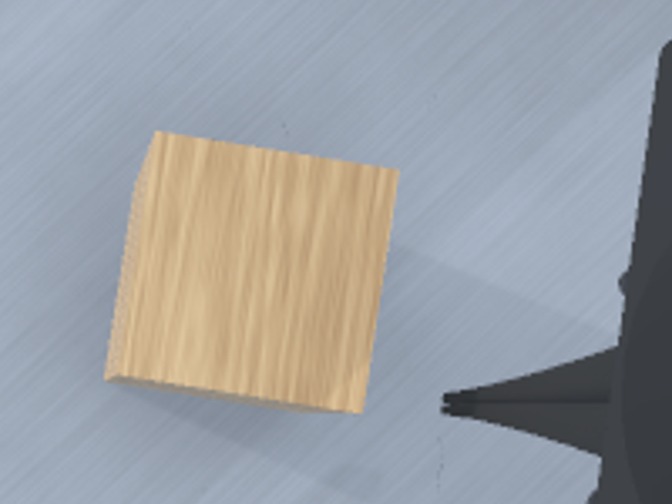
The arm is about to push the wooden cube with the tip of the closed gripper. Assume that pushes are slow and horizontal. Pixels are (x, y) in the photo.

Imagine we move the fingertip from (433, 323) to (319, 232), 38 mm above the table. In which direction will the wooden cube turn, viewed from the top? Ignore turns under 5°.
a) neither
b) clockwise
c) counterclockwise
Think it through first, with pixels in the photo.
In the photo, it goes mostly left.
The center of mass is at (235, 286). Projected to the push's height, it's at (247, 279).
The push's line passes above the center of mass.
Pushing left, above the center of mass, turns it counterclockwise.
Answer: c
